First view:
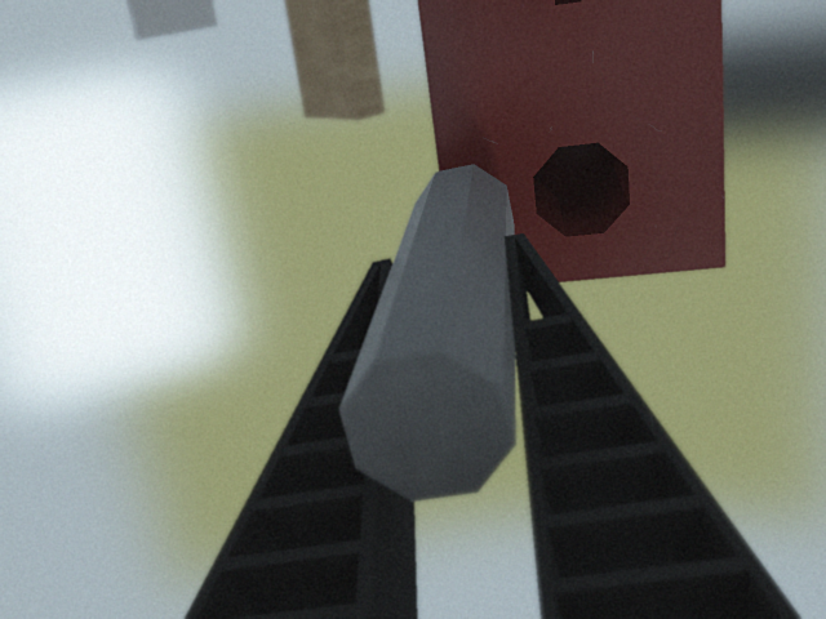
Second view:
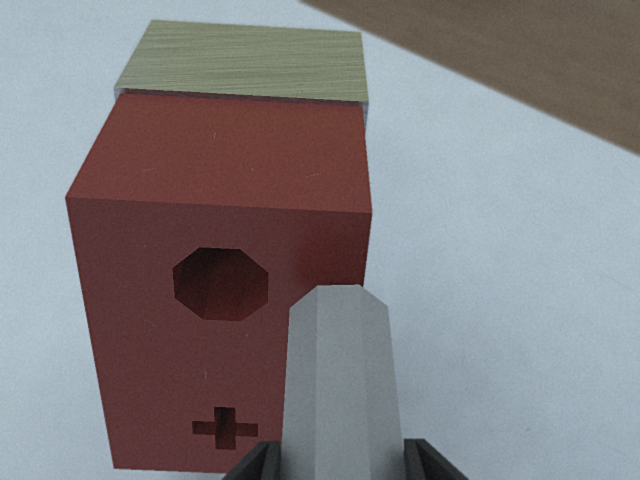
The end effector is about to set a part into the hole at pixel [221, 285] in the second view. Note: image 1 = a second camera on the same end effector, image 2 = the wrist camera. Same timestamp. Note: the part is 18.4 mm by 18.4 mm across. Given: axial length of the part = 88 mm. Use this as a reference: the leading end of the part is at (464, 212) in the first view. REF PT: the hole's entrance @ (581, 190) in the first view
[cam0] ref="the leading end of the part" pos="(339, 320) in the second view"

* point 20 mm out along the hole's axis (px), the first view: (589, 218)
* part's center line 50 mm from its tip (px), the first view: (448, 304)
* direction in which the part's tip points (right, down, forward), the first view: [0.10, -0.36, 0.93]
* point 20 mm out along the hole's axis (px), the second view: (207, 359)
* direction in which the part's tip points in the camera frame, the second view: [0.01, -0.59, 0.81]
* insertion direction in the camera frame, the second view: [0.01, -0.59, 0.81]
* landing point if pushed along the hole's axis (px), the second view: (338, 292)
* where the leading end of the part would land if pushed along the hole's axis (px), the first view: (466, 201)

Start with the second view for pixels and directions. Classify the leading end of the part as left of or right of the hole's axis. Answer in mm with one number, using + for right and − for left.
23.5

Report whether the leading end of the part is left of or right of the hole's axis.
right
